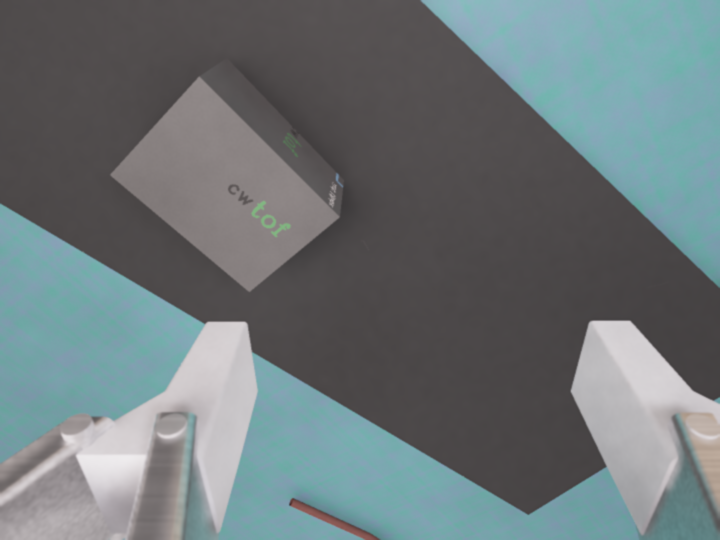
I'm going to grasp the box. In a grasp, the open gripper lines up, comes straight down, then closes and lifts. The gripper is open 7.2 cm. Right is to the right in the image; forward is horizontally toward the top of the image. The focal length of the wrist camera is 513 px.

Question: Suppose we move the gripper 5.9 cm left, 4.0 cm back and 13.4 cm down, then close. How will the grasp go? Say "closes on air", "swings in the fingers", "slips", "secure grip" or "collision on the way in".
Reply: slips

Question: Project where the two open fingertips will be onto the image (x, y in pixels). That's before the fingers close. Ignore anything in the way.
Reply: (192, 239) and (340, 238)
